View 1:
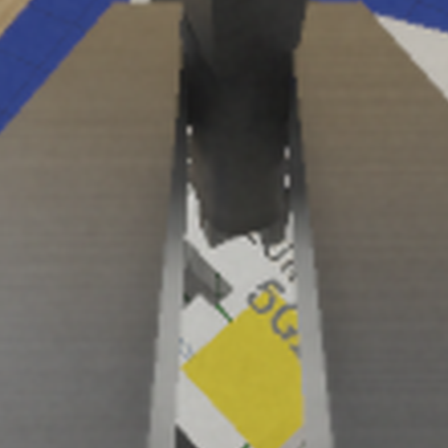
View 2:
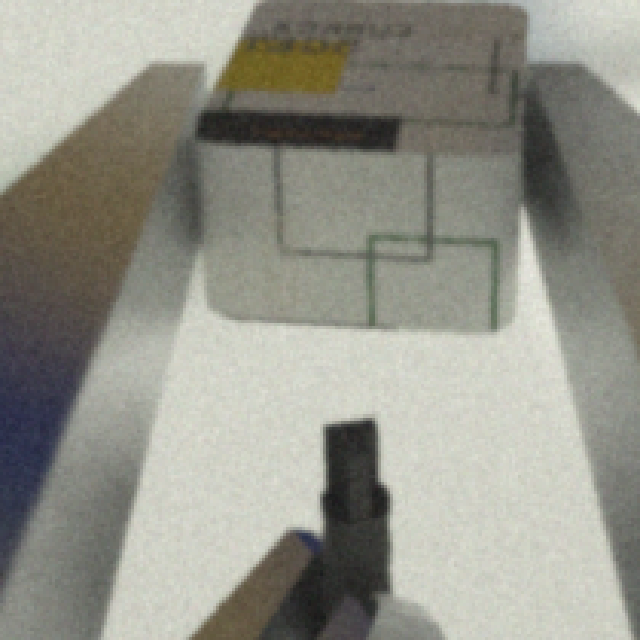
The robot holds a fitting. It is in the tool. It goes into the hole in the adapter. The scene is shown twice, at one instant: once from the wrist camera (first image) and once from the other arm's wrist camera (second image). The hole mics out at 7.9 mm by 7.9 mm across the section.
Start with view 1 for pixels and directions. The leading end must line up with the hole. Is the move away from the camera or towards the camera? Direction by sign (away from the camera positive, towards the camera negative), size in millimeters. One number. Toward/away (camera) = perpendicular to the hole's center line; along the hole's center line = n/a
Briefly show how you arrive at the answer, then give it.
View 1: leading end at [238, 224], hole at [184, 287]
View 2: leading end at [353, 437], hole at [402, 243]
Let g be the gap along the axis, d the offset away from view 1's camera, and s the offset to the right in view 1
s ≈ 5.8 mm
In view 1 it looks 5.4 mm out along the axis: 0.3 g + 0.95 d - 0.04 s = 5.4
In view 2 it looks 24.2 mm out along the axis: 0.84 g - 0.3 d - 0.45 s = 24.2
Solving: g = 30.6 mm, d = -3.7 mm
So: 3.7
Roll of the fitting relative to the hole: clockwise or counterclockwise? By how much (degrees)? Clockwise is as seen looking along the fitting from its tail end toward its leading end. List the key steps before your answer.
Across its leading end, its midline runs from [204, 238] to [271, 210]
Matched to the hole, that would run from [211, 247] to [265, 200]
So it's rolled about 19° clockwise
So: 19° clockwise
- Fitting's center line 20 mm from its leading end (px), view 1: [237, 145]
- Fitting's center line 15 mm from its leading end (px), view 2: [356, 527]
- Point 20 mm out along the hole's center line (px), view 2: [403, 383]
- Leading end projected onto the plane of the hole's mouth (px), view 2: [348, 230]
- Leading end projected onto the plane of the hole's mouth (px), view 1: [238, 317]
